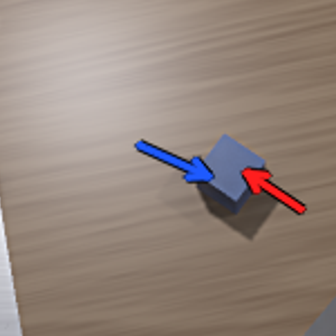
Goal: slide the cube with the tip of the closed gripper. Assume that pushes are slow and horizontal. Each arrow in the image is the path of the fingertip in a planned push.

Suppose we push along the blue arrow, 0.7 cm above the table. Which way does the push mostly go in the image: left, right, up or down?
right

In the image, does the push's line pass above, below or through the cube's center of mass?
Below it

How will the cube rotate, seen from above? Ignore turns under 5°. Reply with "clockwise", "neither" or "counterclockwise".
counterclockwise
